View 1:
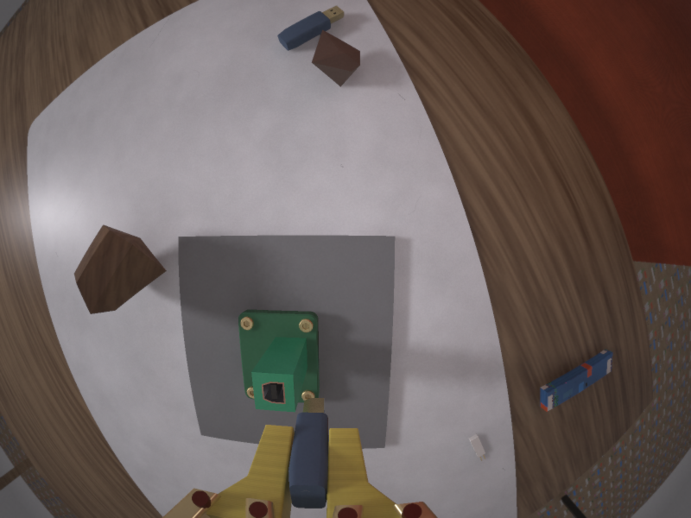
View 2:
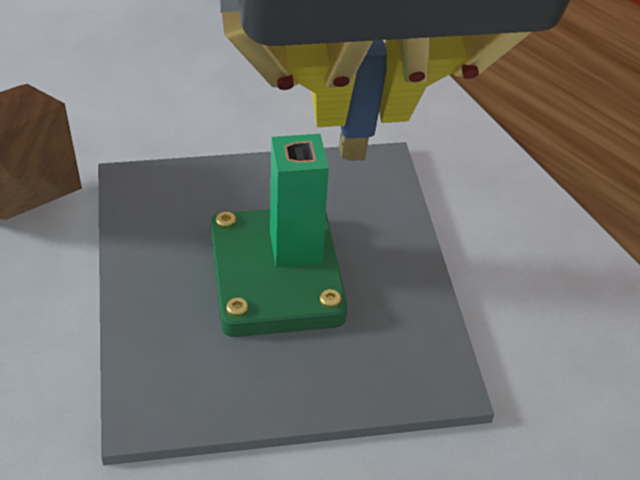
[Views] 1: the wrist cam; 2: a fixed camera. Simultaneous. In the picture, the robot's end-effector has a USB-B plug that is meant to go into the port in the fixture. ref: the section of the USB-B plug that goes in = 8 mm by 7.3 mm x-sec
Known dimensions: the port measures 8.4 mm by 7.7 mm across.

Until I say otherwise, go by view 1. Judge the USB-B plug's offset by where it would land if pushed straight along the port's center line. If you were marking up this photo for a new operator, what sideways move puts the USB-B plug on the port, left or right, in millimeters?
Left, 16.2 mm
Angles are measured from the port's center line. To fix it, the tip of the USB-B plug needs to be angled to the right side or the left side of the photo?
It needs to be angled to the right side.
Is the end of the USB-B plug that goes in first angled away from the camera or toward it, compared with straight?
toward
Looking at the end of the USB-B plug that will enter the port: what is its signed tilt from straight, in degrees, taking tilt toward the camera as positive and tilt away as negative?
4°
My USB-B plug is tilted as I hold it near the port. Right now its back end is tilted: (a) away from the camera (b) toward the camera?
a
